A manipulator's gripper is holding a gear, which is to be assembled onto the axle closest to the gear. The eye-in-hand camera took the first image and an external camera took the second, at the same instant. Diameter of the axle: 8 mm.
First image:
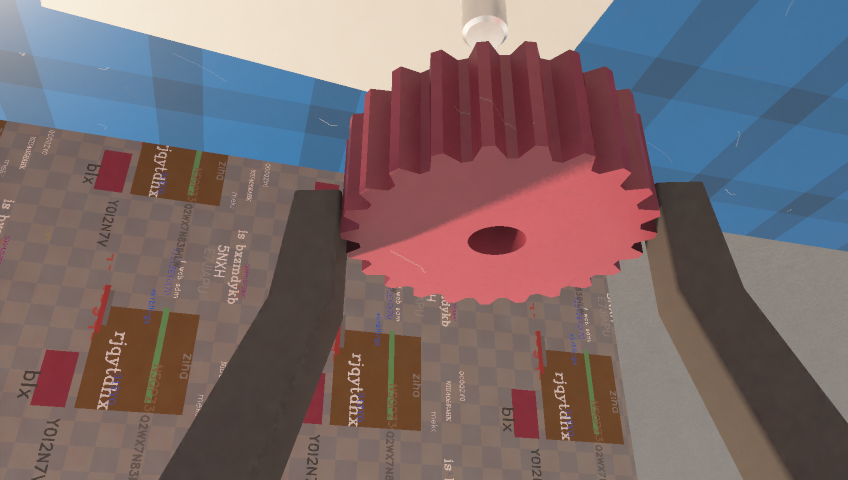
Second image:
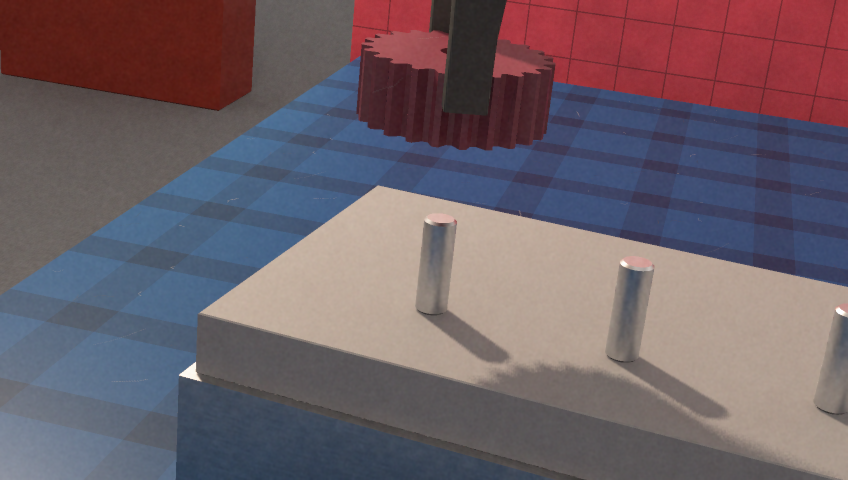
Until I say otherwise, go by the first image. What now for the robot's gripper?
It's lined up and straight, so slide it straight on.
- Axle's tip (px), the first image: (485, 36)
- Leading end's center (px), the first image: (491, 148)
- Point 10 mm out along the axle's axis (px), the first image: (488, 79)
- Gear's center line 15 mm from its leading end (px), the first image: (496, 232)
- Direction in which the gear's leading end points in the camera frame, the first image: [0.00, -0.87, 0.49]
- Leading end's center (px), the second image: (451, 121)
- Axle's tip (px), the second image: (440, 218)
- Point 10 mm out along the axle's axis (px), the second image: (445, 178)
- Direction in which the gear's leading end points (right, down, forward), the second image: [-0.09, 0.93, 0.36]
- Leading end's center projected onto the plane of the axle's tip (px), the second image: (440, 217)
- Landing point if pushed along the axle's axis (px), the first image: (484, 36)

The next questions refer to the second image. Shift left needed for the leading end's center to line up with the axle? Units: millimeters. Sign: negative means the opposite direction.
0.0

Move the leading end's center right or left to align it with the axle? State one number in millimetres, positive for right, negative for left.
0.0
